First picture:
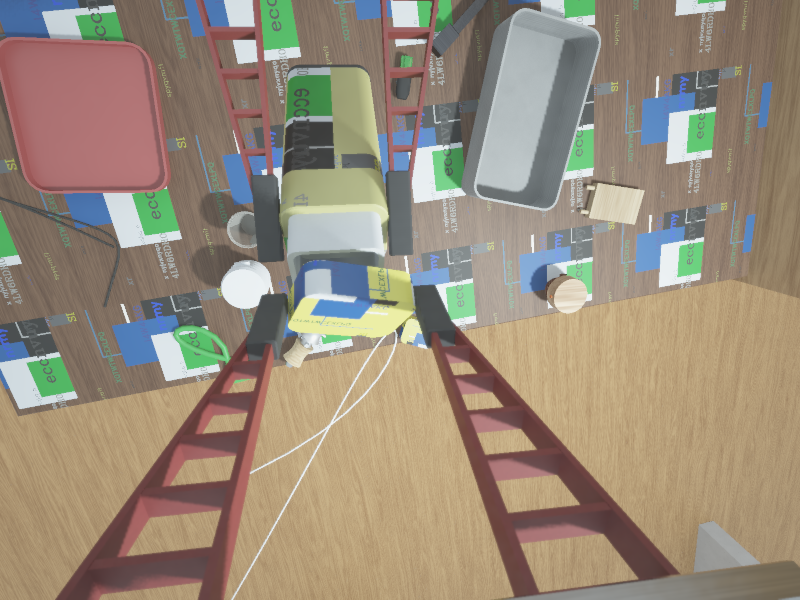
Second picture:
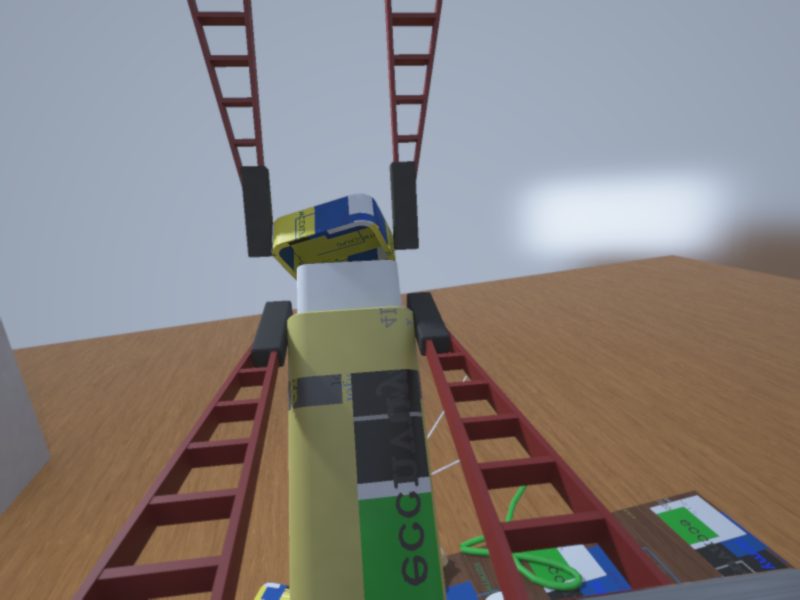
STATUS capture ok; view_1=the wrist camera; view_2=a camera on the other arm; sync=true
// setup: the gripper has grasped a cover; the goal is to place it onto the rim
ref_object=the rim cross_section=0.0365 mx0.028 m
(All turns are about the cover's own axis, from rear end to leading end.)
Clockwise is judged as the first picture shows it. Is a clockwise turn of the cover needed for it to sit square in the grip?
No
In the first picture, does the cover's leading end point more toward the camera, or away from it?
Away
